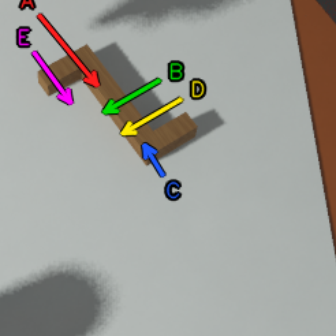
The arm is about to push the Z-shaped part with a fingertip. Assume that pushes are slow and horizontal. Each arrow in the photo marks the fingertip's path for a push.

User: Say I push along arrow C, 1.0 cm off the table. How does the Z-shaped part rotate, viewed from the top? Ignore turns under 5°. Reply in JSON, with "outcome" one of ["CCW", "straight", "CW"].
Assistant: {"outcome": "straight"}
